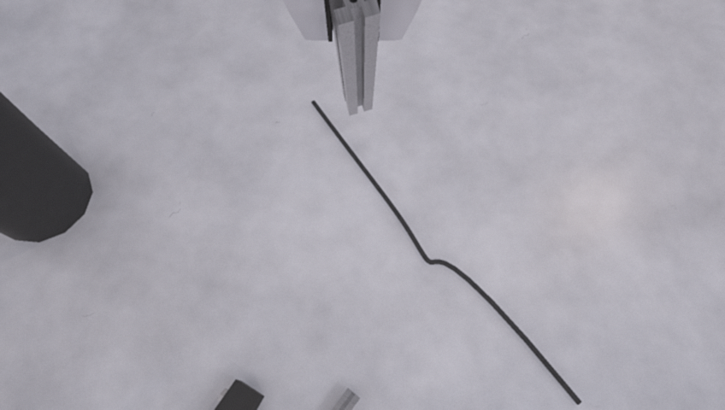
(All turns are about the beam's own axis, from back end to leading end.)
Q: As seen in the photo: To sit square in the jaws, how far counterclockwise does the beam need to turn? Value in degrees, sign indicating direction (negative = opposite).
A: -16

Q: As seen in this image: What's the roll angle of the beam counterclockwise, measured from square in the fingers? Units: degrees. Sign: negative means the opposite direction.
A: 16

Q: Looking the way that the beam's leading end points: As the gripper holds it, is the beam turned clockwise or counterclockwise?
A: Counterclockwise

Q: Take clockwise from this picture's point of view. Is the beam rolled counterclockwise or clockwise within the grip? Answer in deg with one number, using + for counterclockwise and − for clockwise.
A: 16
